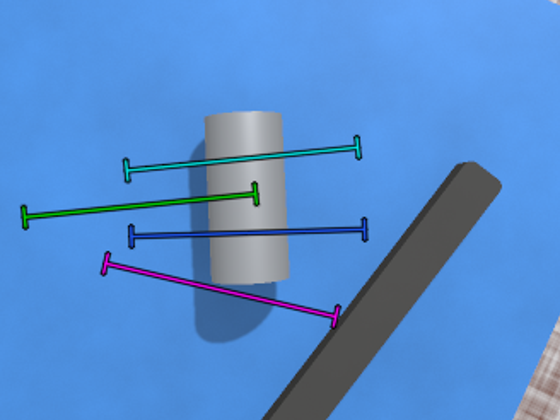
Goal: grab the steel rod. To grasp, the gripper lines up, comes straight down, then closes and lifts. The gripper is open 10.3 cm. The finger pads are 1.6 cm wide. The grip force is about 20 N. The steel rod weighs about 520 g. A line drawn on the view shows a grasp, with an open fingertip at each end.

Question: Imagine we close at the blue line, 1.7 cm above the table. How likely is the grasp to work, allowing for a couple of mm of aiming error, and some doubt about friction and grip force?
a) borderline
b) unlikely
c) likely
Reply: c
